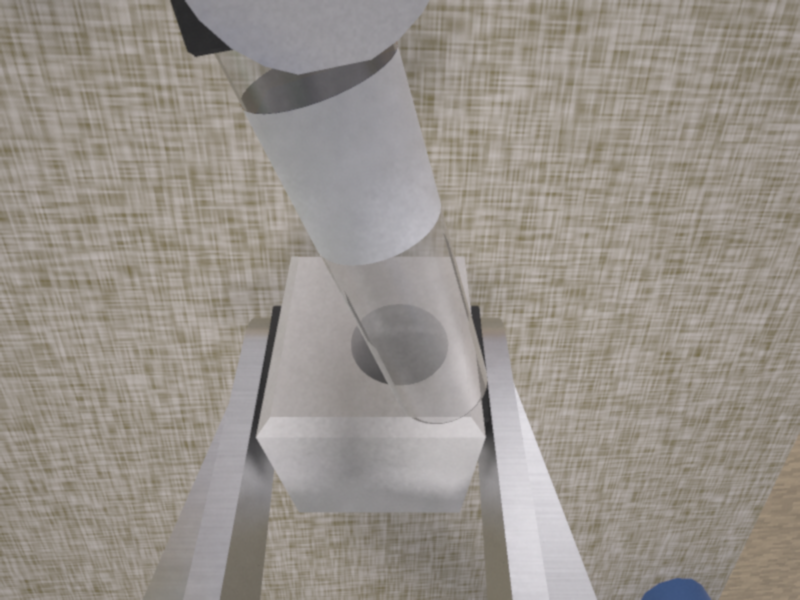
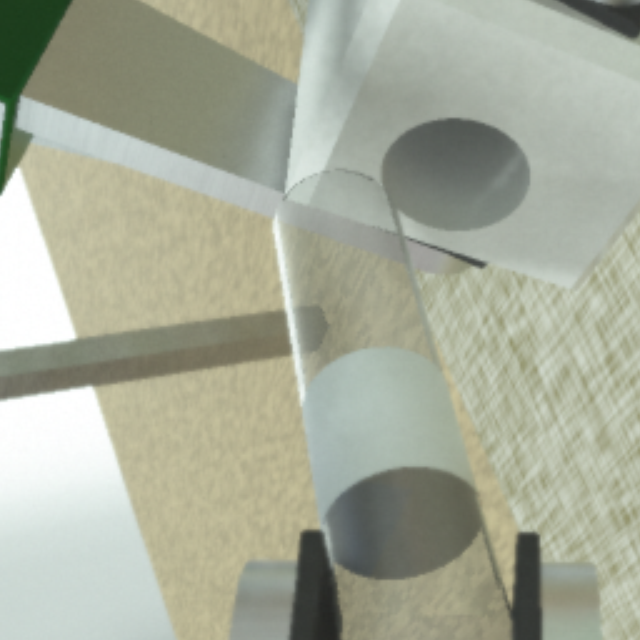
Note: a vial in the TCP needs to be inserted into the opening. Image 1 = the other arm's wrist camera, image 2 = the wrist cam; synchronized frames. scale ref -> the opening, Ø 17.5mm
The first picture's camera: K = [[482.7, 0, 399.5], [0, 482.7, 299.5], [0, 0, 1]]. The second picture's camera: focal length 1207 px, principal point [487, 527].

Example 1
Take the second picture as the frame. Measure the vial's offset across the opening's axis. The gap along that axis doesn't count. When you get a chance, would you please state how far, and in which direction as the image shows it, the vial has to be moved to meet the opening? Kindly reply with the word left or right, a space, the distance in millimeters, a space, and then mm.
right 14 mm
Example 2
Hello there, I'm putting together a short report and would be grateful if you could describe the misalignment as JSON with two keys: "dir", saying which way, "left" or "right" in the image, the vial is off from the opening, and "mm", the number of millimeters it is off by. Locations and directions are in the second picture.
{"dir": "left", "mm": 14}
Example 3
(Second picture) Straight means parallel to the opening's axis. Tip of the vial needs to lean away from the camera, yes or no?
No
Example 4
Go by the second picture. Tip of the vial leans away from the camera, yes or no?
Yes
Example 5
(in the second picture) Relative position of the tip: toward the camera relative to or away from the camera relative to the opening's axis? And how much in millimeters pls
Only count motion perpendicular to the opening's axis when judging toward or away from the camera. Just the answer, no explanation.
away, 2 mm
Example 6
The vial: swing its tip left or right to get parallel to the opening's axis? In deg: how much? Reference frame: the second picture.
right, 11°
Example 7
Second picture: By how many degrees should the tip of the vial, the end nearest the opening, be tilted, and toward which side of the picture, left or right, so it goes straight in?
11° to the right
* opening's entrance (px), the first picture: [399, 342]
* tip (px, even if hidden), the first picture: [441, 385]
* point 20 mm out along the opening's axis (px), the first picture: [399, 266]
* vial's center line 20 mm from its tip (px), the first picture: [406, 296]
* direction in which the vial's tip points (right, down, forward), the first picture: [0.28, 0.68, 0.68]
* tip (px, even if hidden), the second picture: [336, 221]
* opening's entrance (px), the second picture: [455, 177]
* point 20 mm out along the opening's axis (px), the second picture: [452, 311]
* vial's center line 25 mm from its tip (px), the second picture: [366, 358]
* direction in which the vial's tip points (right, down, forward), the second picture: [-0.21, -0.72, 0.66]
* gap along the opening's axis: 6 mm
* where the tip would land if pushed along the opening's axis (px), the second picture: [339, 183]
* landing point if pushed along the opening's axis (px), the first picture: [439, 403]
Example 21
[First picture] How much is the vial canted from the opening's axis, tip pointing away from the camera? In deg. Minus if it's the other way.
-5
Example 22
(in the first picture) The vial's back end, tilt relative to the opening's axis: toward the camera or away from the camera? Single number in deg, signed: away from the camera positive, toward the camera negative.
5
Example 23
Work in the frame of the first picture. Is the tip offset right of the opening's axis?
yes
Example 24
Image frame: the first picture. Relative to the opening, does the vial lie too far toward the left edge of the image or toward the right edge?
It lies too far toward the right edge.
